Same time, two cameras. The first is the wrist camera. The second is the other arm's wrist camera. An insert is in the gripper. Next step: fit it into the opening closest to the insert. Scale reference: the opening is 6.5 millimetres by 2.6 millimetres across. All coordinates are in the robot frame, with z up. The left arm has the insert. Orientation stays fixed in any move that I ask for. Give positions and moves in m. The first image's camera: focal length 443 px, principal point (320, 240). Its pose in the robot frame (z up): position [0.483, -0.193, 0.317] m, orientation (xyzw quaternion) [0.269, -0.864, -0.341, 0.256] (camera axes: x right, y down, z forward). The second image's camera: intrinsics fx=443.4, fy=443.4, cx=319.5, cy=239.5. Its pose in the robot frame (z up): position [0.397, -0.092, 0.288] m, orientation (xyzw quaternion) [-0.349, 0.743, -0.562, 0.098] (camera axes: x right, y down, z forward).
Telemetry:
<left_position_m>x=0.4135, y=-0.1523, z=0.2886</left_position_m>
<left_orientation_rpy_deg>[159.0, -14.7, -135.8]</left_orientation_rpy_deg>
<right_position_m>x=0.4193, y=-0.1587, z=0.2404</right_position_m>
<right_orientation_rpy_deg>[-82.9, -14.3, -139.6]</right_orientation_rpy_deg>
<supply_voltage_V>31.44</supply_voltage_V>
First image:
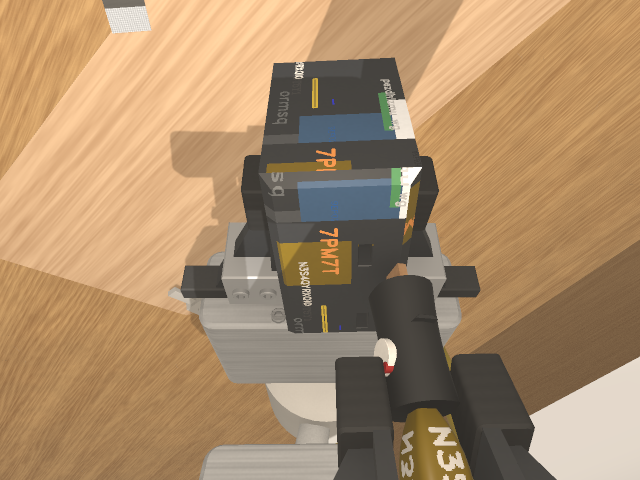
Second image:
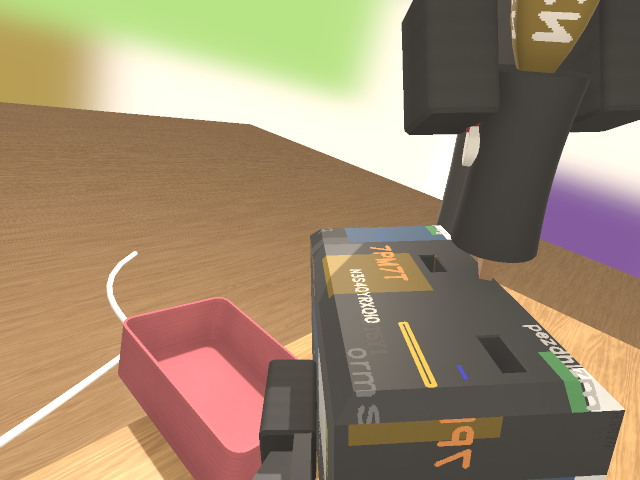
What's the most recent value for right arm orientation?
[-82.9, -14.3, -139.6]
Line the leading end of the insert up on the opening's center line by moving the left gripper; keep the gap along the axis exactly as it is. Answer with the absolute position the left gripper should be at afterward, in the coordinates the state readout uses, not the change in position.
x=0.4210, y=-0.1513, z=0.2869
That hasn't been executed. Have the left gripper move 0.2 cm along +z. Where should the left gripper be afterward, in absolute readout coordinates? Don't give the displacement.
x=0.4135, y=-0.1523, z=0.2906
